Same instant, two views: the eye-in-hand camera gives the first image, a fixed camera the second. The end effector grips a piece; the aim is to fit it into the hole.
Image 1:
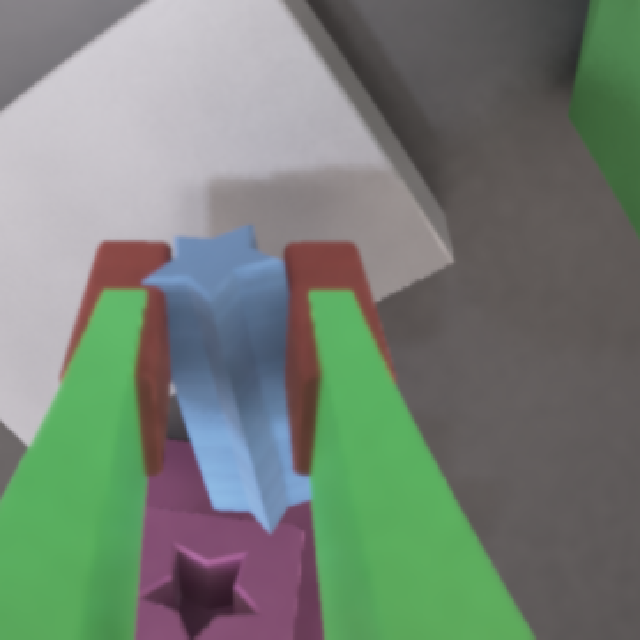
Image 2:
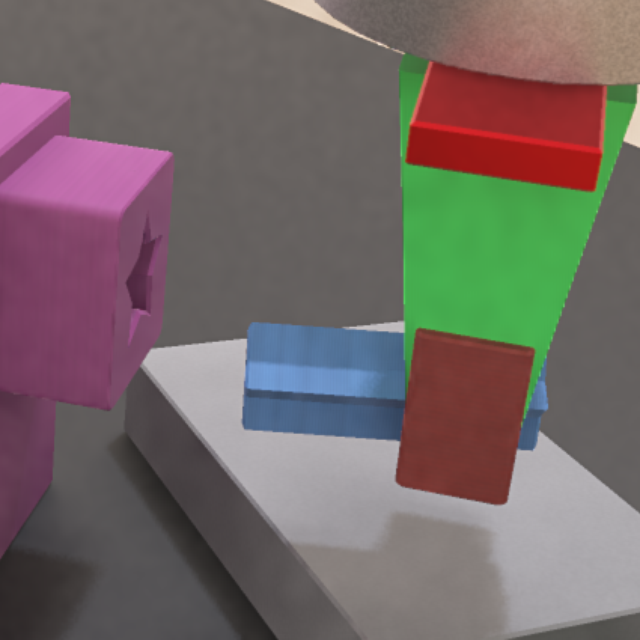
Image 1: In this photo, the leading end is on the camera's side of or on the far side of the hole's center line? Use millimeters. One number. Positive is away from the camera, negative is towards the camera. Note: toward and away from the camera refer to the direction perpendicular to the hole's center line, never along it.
+7

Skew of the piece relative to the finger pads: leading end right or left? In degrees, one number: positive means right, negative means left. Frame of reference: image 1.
+11

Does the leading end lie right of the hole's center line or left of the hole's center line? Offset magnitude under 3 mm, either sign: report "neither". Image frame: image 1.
right

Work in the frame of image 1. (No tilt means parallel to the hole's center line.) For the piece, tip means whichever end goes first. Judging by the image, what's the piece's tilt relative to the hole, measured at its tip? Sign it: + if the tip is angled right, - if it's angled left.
11°

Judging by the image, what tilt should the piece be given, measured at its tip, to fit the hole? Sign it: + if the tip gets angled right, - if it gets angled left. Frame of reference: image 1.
-11°

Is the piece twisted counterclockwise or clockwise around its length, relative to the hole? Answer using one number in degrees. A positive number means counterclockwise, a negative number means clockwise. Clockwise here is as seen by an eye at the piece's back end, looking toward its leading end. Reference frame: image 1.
+9
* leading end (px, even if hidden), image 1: [268, 491]
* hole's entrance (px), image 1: [201, 589]
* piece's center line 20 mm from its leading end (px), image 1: [248, 413]
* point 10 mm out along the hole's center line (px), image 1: [199, 561]
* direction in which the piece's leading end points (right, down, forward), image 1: [0.16, 0.90, 0.41]
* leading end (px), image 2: [245, 370]
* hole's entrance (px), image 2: [143, 278]
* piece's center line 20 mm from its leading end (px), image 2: [362, 379]
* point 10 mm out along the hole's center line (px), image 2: [197, 287]
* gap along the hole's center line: 22 mm
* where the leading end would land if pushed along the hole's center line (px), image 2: [123, 349]
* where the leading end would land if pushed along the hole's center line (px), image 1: [265, 558]

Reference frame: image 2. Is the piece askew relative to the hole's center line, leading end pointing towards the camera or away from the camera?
towards

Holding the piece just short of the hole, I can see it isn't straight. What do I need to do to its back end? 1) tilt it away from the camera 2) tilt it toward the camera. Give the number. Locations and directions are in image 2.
2
